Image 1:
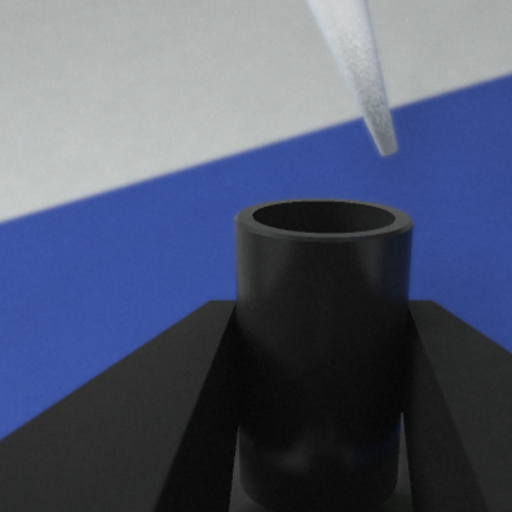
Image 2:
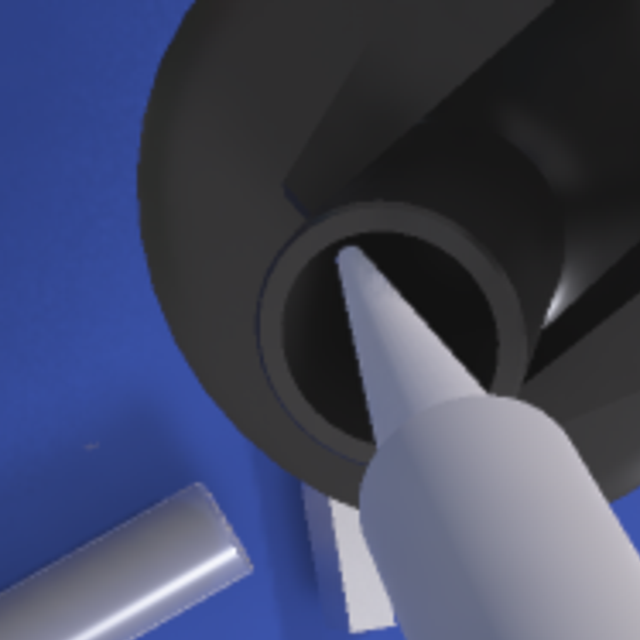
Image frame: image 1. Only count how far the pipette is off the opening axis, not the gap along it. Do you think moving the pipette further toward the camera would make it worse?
Yes
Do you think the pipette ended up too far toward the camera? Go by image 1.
Yes
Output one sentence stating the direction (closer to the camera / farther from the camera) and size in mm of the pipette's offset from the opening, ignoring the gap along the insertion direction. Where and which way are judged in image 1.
The pipette is 4 mm closer to the camera.
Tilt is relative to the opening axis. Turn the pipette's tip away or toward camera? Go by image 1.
toward
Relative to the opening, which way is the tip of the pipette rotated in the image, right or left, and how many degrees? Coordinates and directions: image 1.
Right, 21.2 degrees
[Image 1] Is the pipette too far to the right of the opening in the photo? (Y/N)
Y
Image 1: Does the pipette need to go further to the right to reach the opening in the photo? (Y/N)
N
